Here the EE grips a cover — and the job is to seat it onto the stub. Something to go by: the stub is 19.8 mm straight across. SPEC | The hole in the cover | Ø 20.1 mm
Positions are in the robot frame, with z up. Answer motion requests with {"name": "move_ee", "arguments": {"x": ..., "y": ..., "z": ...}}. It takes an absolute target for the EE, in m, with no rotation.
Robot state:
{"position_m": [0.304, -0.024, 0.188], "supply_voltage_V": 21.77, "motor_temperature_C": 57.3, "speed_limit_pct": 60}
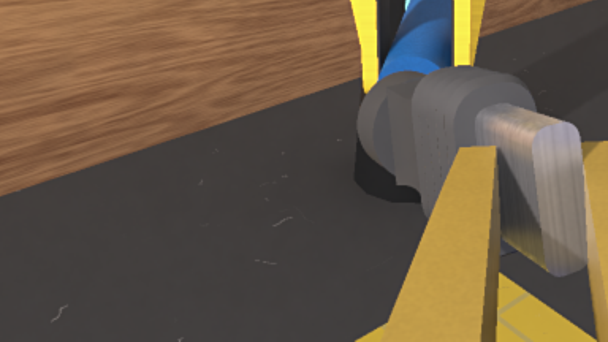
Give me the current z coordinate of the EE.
0.188 m
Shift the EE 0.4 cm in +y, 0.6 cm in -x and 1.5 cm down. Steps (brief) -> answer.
Now at [0.304, -0.024, 0.188]
Move by [-0.006, 0.004, -0.015]
x: 0.304 - 0.006 = 0.298
y: -0.024 + 0.004 = -0.020
z: 0.188 - 0.015 = 0.173
=> {"name": "move_ee", "arguments": {"x": 0.298, "y": -0.020, "z": 0.173}}
